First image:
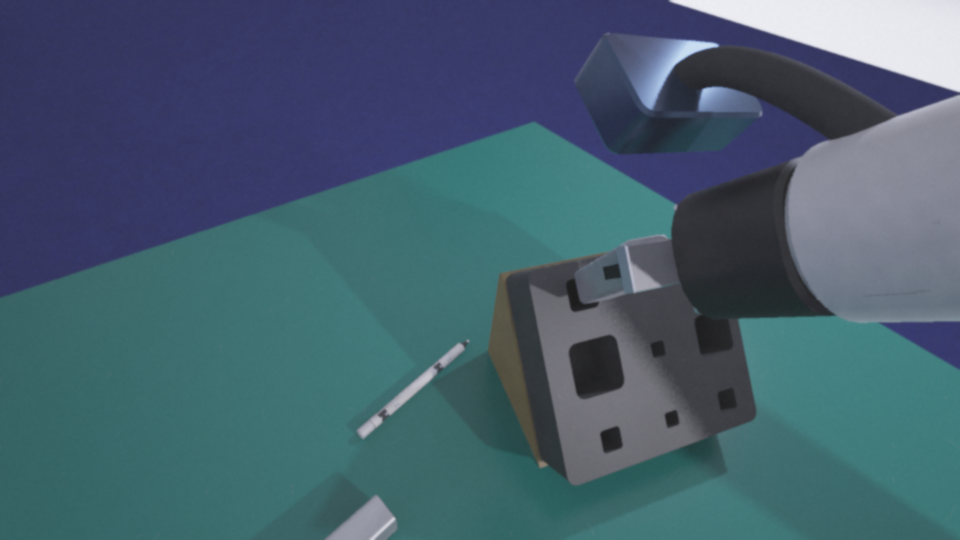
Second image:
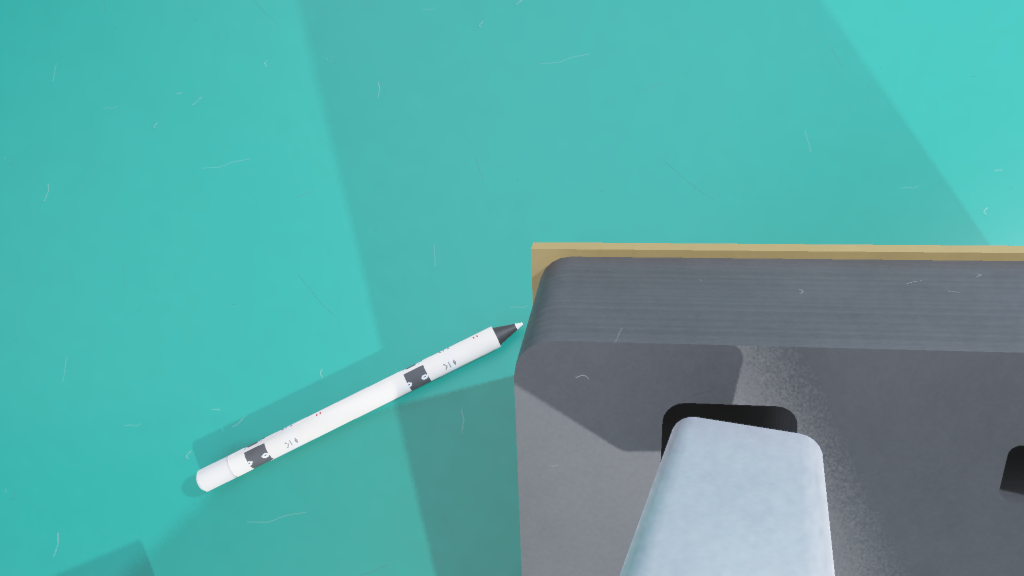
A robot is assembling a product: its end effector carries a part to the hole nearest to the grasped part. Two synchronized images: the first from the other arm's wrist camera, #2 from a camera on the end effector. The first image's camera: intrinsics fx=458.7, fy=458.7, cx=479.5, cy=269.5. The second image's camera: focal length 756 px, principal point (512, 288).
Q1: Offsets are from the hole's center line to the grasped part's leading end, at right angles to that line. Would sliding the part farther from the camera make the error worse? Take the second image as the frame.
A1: No
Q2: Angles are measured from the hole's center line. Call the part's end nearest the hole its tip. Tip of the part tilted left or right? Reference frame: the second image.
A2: Right
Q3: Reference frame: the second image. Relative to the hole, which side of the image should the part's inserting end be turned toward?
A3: Left
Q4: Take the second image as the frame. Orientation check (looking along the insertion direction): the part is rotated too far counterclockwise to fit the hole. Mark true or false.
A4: False
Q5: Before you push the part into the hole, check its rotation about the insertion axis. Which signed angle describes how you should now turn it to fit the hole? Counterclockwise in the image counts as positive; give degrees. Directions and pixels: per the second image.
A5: +2°
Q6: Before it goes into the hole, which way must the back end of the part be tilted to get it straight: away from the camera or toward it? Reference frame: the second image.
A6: The back end must be tilted 11° away from the camera.
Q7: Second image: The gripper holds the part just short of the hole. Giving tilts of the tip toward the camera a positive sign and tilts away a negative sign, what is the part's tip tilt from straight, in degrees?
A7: -11°
